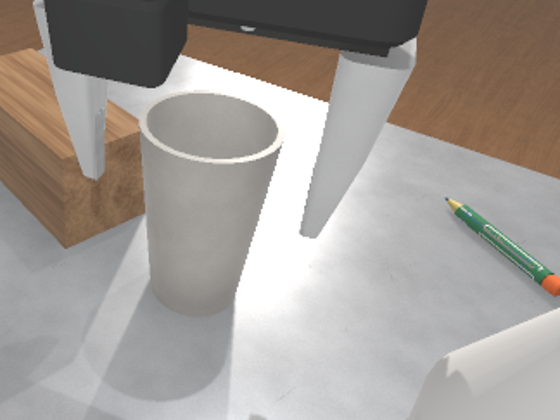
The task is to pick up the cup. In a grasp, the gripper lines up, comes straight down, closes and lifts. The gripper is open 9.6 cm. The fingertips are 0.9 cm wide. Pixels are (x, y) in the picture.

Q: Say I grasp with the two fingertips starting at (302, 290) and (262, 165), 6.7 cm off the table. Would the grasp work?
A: No
